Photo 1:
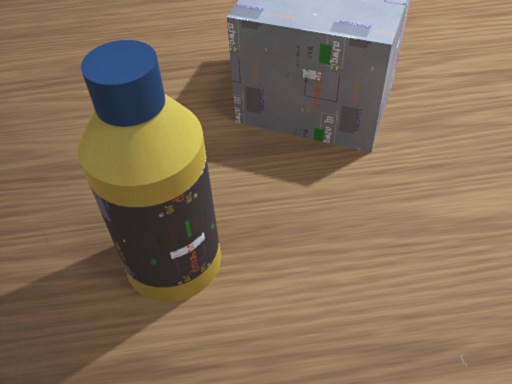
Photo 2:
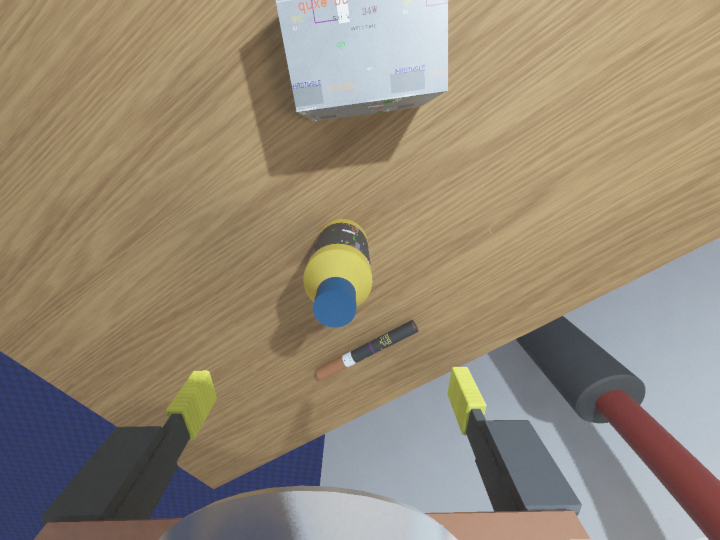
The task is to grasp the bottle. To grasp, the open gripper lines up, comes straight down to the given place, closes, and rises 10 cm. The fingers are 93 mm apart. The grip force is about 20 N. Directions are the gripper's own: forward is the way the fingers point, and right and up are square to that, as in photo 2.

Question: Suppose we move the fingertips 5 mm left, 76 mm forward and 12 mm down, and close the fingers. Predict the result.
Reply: It's held firmly, and lifts cleanly.

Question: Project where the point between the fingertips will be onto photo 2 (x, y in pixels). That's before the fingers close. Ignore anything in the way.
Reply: [334, 307]

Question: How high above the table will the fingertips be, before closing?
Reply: 128 mm
